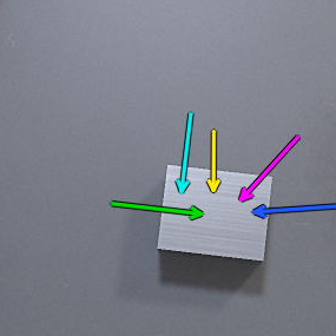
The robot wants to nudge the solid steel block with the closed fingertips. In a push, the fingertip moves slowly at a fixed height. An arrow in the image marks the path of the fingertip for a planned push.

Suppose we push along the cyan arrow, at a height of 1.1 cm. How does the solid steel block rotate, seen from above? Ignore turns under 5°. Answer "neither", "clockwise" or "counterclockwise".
counterclockwise
